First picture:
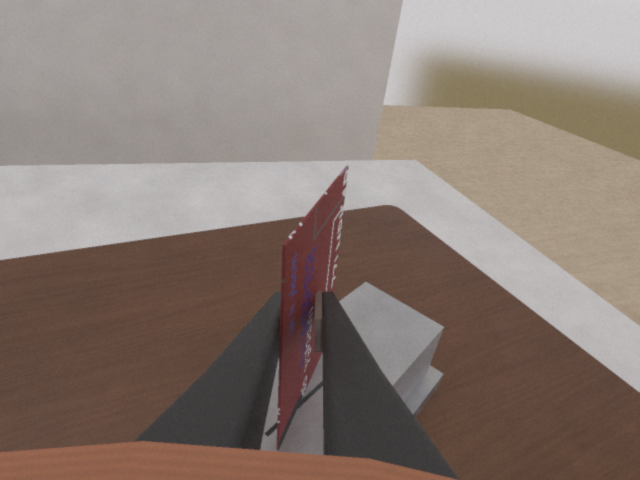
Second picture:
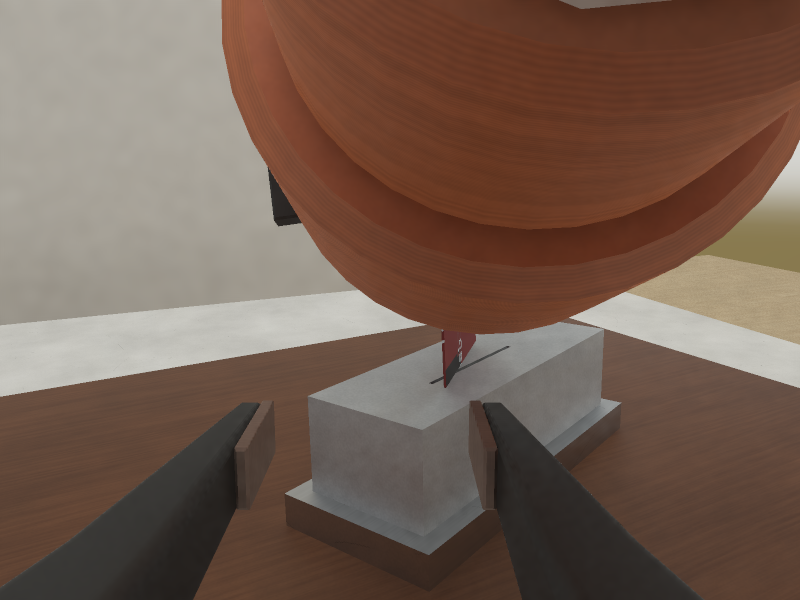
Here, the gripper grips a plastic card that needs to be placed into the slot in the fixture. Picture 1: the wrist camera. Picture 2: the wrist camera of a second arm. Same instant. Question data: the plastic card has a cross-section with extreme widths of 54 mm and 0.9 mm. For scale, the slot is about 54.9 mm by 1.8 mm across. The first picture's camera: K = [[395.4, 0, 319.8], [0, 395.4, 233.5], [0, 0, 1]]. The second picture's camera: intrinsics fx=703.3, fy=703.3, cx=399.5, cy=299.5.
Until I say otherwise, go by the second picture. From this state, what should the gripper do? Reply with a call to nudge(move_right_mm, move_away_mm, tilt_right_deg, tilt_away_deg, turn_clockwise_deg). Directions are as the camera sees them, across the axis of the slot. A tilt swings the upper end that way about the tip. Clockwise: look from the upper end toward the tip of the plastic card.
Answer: nudge(4.4, 1.3, 2, 1, 22)
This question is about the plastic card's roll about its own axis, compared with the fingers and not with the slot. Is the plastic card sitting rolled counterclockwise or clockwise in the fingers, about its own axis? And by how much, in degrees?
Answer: 19.2° clockwise
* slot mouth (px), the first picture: (316, 388)
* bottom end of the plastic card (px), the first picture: (305, 388)
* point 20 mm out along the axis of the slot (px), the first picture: (321, 354)
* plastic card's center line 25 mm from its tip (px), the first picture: (309, 345)
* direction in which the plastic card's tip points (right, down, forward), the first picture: [-0.08, 0.85, 0.53]
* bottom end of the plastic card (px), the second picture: (461, 362)
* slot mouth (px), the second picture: (472, 363)
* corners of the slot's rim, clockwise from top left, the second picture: (429, 382), (506, 346), (510, 346), (433, 383)
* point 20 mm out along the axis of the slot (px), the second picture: (472, 312)
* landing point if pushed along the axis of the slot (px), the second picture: (461, 364)
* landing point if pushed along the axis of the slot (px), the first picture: (305, 389)
